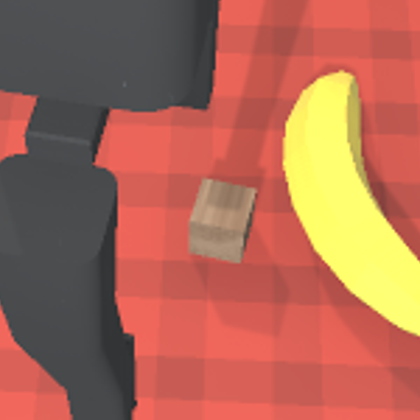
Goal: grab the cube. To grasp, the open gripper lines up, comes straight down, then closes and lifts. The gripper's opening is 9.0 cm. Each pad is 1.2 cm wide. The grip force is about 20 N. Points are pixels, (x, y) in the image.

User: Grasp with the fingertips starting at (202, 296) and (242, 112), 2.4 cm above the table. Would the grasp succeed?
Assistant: No
